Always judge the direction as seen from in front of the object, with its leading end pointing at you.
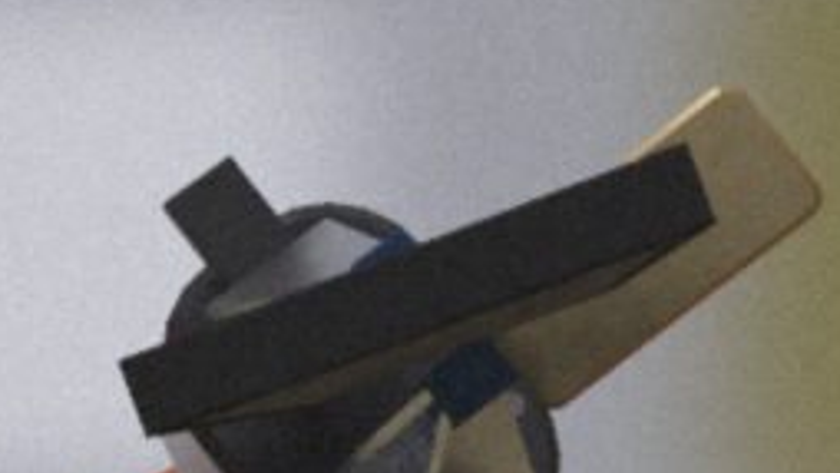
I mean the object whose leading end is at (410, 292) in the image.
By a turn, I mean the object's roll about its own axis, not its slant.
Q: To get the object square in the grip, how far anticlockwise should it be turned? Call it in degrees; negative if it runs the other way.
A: 17
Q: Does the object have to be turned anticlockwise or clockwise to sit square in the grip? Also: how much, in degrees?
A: 17 deg anticlockwise
